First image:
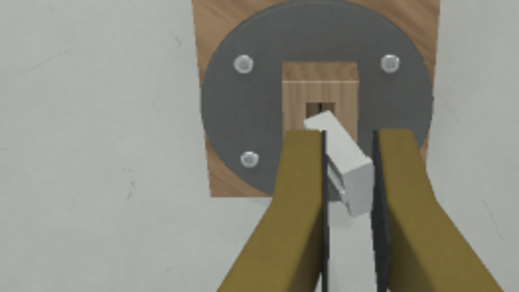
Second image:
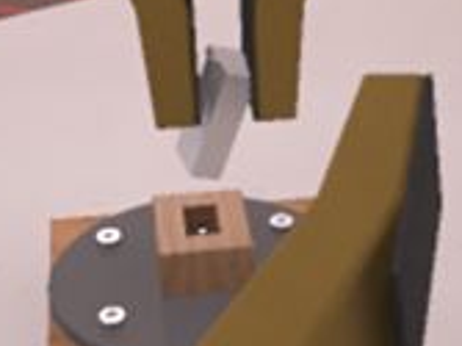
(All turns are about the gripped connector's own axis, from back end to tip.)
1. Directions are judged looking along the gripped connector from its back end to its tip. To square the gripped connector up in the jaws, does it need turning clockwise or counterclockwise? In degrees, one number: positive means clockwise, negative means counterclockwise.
13
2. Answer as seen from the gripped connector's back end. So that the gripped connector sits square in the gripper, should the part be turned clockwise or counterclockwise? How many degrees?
Clockwise, 13°
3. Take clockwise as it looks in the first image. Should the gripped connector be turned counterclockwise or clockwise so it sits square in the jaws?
Clockwise
